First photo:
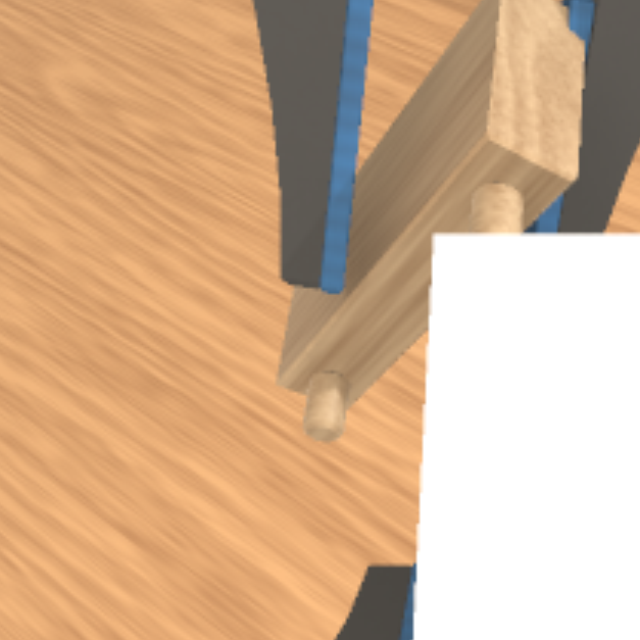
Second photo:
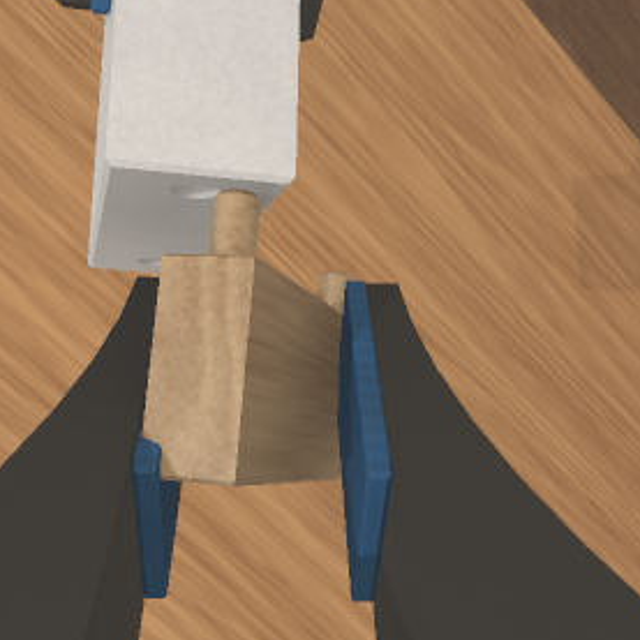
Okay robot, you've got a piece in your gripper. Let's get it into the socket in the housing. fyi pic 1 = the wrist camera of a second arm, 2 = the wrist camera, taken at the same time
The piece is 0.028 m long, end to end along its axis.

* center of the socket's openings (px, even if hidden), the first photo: [540, 390]
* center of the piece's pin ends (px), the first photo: [396, 359]
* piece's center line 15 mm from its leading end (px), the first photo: [412, 239]
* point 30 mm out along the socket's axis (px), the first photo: [540, 165]
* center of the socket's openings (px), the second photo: [171, 232]
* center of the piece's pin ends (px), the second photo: [295, 240]
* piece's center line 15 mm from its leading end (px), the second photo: [285, 365]
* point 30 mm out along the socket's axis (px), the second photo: [158, 489]
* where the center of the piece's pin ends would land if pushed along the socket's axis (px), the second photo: [295, 234]
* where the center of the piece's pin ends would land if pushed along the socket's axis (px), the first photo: [395, 366]
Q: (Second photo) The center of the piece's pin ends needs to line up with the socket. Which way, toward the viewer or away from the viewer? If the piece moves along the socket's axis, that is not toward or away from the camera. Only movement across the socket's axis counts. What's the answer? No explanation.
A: away
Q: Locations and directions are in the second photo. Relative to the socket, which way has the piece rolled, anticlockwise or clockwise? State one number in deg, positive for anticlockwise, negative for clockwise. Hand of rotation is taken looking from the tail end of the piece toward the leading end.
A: 33.0
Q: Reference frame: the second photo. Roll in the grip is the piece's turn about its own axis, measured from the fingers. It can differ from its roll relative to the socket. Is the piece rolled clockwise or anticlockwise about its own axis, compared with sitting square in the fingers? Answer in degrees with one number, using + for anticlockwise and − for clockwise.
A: 19.8
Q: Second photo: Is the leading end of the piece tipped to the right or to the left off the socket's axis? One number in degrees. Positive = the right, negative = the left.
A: 3.2
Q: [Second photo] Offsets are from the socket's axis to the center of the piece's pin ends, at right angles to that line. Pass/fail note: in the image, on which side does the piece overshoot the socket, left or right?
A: Right
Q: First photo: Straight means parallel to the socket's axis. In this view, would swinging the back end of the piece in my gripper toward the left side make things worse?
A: No
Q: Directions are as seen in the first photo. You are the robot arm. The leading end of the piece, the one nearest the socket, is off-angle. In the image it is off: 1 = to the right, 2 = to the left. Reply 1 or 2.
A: 2
